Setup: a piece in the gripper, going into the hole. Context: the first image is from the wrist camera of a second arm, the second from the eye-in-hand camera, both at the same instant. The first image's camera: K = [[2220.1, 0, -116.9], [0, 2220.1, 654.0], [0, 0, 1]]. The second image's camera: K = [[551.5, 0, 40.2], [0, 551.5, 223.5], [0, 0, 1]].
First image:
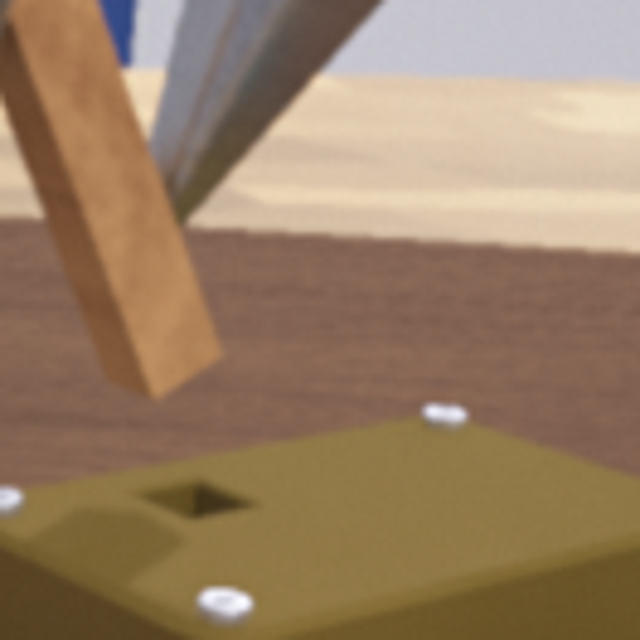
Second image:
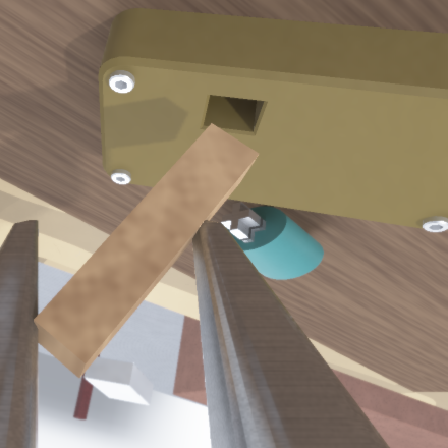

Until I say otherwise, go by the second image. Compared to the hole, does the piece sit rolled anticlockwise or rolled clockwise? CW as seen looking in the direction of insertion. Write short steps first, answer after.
Across its tip, its midline runs from (203, 139) to (249, 169)
Matched to the hole, that would run from (202, 141) to (250, 167)
So it's rolled about 8° clockwise
So: clockwise

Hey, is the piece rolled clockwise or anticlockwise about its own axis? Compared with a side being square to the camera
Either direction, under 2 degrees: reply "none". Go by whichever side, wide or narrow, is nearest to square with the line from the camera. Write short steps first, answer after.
Across its tip, its midline runs from (203, 139) to (249, 169)
Square to the camera, that would run from (204, 137) to (247, 170)
So it's rolled about 7° anticlockwise
So: anticlockwise

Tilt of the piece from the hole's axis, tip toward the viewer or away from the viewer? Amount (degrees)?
9 degrees away

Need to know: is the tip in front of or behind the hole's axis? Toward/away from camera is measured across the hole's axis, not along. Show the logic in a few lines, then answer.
The second image: tip at (226, 154), hole at (231, 115)
The first image: tip at (164, 368), hole at (193, 497)
Let g be the gap along the axis, d the offset away from the second image's camera, and s the offset to the right in the second image
s ≈ -0.1 mm
In the second image it looks 7.2 mm out along the axis: 0.78 g + 0.62 d = 7.2
In the first image it looks 15.0 mm out along the axis: 0.95 g - 0.2 d + 0.23 s = 15.0
Solving: g = 14.4 mm, d = -6.5 mm
So: in front
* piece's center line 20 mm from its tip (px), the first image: (110, 221)
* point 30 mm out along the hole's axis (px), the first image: (219, 249)
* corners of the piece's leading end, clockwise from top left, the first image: (107, 381), (173, 338), (222, 355), (154, 400)
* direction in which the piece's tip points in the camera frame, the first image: [0.38, 0.78, 0.50]
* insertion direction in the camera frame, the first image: [-0.05, 0.92, 0.38]
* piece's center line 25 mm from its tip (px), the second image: (150, 241)
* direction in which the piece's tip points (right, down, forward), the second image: [0.65, -0.66, 0.36]
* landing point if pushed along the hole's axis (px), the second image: (234, 95)
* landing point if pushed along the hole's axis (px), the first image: (153, 483)

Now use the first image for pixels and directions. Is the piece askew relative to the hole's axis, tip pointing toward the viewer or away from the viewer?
away
